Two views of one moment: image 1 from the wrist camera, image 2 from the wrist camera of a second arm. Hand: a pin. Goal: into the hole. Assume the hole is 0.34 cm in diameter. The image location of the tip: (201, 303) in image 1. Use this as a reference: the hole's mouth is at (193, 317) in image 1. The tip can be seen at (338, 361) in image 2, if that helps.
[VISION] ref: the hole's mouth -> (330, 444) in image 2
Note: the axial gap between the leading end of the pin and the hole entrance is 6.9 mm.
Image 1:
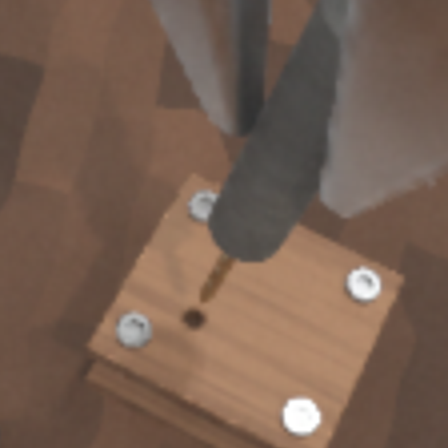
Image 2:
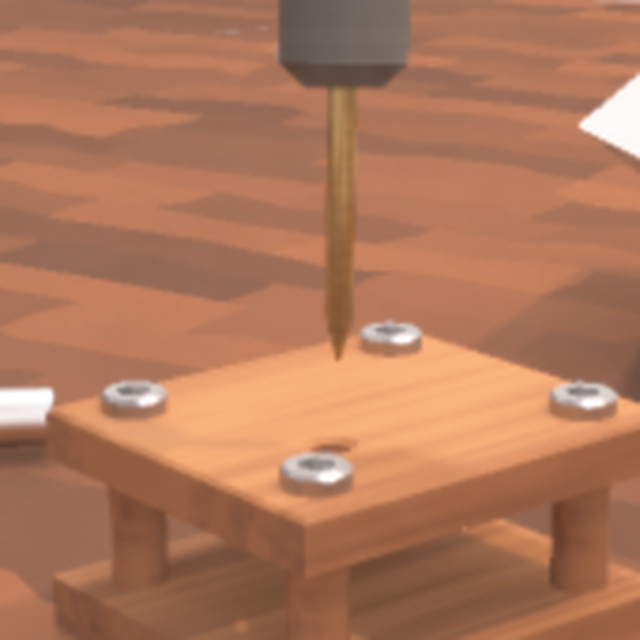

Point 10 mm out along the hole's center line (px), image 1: (200, 291)
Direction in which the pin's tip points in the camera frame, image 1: [-0.21, 0.46, 0.86]
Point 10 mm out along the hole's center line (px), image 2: (329, 326)
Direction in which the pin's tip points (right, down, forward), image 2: [-0.01, 0.99, 0.10]
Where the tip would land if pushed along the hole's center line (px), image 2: (339, 443)
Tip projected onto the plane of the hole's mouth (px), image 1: (197, 320)

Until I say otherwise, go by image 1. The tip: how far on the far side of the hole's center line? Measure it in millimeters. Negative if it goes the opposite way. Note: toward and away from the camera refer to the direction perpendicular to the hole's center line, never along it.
-0.3

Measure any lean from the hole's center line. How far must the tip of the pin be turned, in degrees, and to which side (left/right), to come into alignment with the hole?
8 degrees, right

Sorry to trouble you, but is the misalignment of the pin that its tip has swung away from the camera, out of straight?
No

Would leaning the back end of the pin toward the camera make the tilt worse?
No

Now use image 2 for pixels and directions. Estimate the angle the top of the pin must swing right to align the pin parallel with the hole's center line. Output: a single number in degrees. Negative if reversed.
-1
